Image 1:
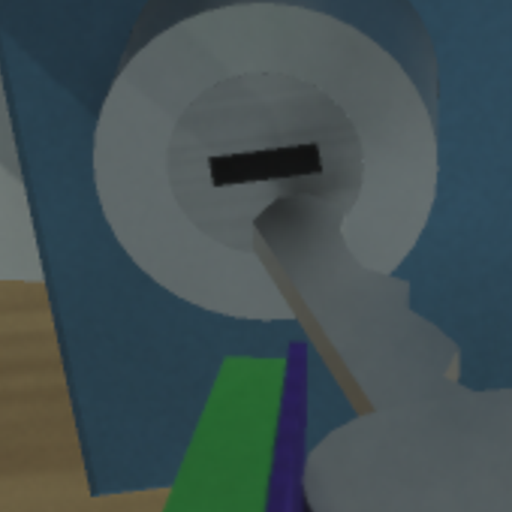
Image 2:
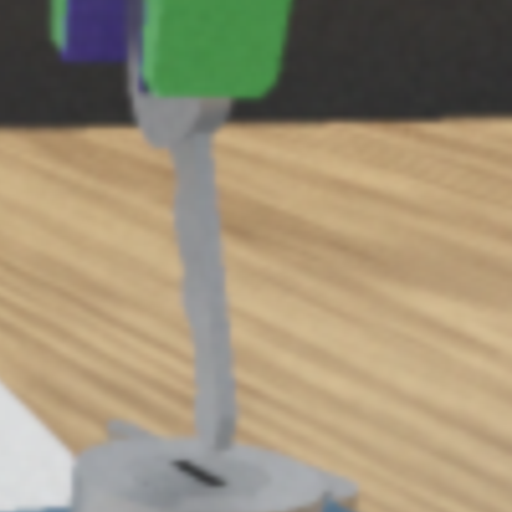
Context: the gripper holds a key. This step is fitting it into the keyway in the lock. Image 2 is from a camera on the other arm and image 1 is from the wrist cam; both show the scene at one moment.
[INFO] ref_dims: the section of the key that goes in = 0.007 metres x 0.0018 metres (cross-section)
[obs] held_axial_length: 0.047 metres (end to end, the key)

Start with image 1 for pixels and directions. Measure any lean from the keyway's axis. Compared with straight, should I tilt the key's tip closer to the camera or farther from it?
Closer to the camera.
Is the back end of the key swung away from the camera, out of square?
No
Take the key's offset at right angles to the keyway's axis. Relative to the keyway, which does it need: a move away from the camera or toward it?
toward
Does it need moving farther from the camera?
No.
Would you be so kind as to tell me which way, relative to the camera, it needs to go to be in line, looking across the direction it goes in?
Toward the camera
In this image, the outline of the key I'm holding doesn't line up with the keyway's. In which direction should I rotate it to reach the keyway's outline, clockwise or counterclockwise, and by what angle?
Counterclockwise, 10°.
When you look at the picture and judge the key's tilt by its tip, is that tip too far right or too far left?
The tip is too far left.
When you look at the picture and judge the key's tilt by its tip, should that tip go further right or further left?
The tip should go further right.
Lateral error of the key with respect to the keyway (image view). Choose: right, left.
Right
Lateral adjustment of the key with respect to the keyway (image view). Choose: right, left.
Left
